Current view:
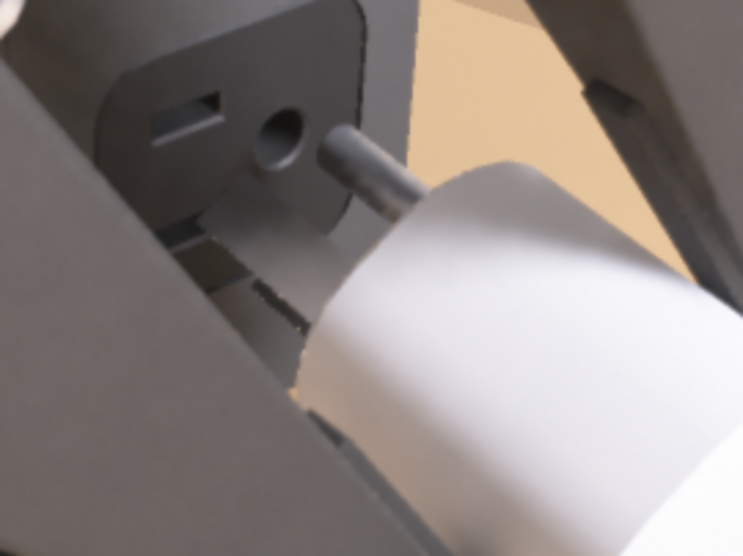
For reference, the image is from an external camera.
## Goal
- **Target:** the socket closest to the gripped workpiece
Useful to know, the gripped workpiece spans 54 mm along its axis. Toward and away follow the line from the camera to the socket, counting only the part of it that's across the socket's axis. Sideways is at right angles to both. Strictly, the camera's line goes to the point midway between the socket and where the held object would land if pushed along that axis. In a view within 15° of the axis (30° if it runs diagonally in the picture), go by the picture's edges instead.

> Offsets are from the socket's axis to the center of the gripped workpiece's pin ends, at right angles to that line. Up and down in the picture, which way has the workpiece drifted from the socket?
Up
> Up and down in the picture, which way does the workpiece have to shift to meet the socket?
Down
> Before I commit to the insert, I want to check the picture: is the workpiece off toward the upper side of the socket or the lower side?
It's off toward the upper side in the picture.
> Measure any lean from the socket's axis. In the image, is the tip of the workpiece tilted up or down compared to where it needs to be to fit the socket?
up
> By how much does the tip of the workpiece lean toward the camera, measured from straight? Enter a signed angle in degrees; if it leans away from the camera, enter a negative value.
2°
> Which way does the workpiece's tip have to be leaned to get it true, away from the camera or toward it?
Away
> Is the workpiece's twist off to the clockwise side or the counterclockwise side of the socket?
counterclockwise
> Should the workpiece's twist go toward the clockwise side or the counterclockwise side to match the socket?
clockwise
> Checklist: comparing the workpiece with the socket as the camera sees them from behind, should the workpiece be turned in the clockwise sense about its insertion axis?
Yes
